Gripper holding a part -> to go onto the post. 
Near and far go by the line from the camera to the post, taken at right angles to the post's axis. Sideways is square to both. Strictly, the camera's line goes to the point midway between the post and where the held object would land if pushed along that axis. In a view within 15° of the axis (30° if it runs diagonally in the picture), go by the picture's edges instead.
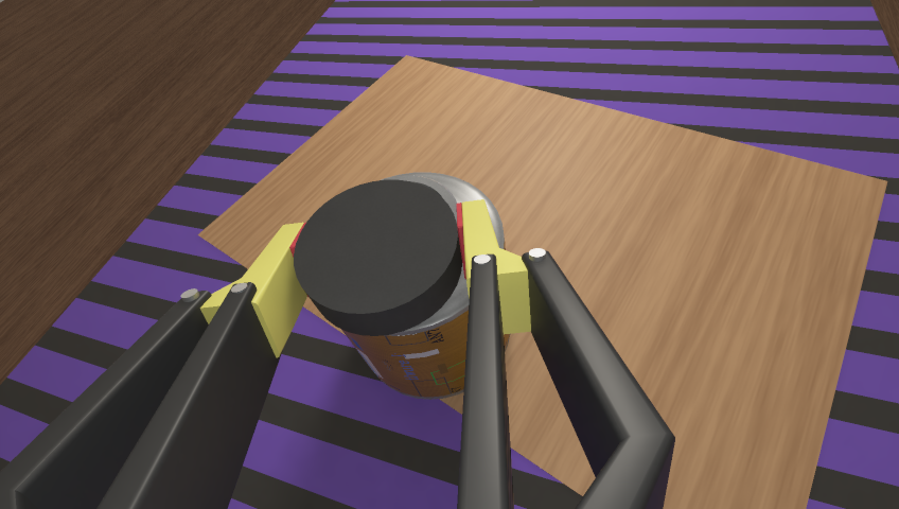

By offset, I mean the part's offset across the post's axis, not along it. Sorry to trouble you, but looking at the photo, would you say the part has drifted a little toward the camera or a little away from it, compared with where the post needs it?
toward
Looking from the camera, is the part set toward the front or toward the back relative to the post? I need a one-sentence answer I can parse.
It is set toward the front.
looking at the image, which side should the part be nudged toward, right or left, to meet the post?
right
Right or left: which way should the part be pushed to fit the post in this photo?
It should be pushed to the right.
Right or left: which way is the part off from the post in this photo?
It's off to the left.
